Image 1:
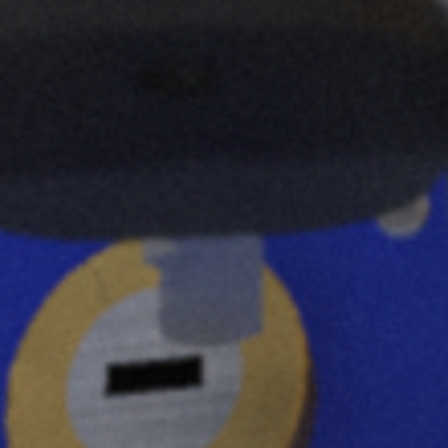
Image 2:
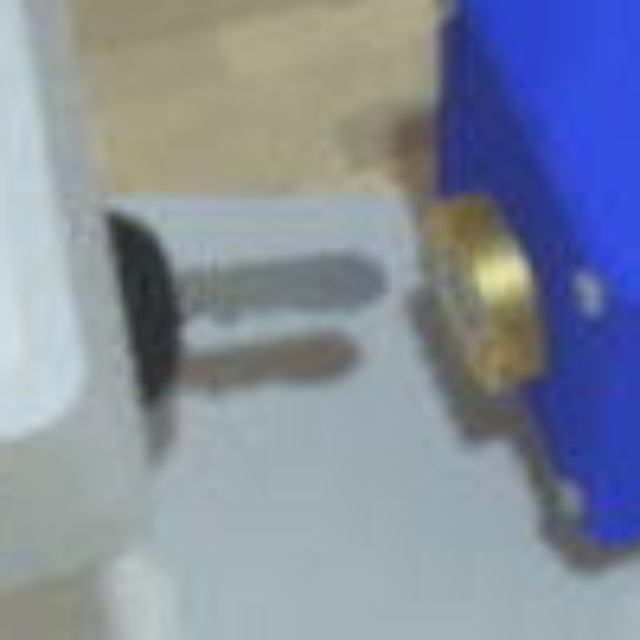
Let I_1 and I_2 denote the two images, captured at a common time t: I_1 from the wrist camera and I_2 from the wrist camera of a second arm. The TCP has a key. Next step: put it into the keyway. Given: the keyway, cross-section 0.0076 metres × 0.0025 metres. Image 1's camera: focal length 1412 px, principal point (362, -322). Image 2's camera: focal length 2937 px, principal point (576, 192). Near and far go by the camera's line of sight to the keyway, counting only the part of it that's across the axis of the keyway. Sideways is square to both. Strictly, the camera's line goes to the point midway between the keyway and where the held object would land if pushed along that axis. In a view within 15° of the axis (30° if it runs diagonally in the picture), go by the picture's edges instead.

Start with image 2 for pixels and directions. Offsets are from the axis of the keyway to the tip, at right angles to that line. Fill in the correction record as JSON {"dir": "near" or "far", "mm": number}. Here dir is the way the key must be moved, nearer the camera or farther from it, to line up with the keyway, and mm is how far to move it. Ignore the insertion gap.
{"dir": "near", "mm": 2.7}
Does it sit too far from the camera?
Yes.
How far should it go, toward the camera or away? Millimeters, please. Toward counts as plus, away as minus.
+2.7 mm
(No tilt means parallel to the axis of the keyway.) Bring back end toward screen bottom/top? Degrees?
Toward screen bottom, 11°
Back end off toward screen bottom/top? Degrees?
Toward screen top, 11°
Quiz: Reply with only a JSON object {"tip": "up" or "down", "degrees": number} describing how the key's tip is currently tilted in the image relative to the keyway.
{"tip": "down", "degrees": 11}
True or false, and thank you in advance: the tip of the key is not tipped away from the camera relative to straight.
False
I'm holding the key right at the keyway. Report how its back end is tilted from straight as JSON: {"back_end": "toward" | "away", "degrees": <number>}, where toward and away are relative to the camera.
{"back_end": "toward", "degrees": 2}
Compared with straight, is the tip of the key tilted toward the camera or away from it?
The tip is tilted 2° away from the camera.
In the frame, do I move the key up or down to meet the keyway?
down
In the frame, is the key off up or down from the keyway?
up
